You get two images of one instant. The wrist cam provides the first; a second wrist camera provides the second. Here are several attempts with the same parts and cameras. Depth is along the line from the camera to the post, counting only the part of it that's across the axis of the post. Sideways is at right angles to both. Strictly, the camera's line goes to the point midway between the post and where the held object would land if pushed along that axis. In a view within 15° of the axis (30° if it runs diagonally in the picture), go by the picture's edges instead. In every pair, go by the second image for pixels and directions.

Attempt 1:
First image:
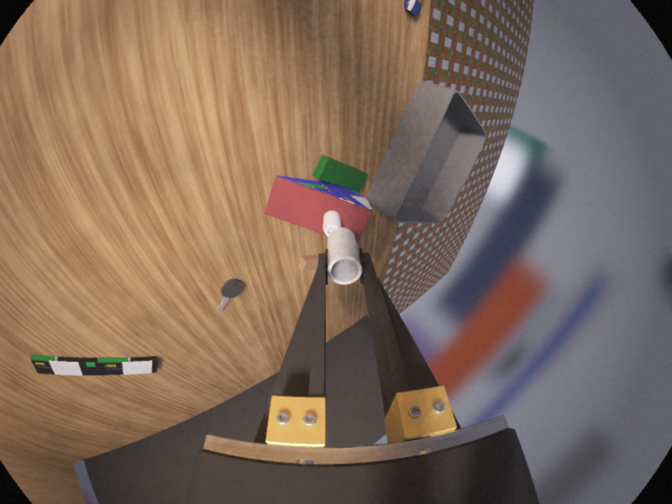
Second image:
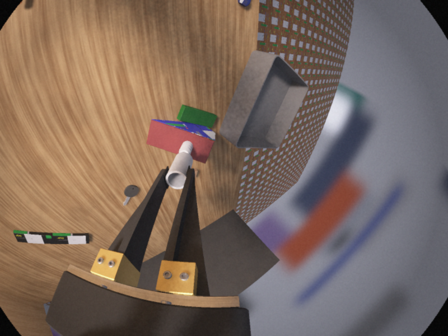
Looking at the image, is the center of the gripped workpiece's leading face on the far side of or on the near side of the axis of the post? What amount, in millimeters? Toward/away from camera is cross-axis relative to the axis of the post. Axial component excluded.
near side, 8.3 mm
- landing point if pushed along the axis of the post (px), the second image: [188, 150]
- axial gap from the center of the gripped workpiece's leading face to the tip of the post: 28.4 mm

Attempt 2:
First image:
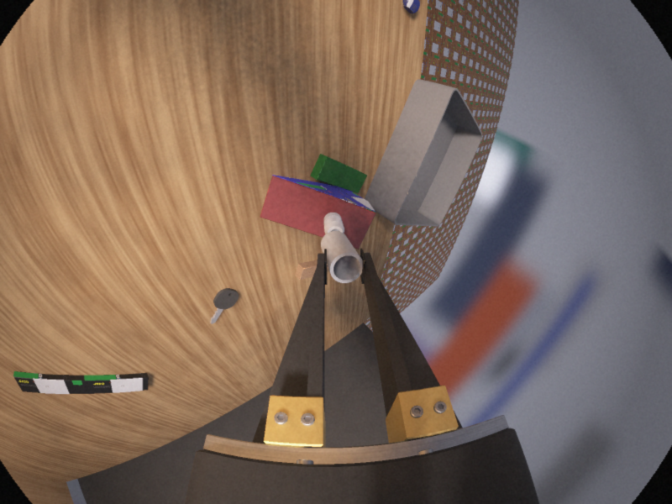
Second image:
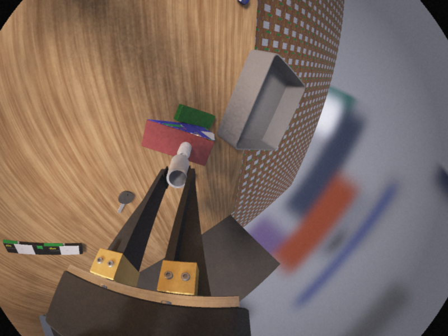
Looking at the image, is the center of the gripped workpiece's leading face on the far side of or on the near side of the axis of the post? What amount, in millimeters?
far side, 2.8 mm
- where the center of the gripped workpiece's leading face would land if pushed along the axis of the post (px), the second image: [181, 157]
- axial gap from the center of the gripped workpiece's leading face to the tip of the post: 13.7 mm
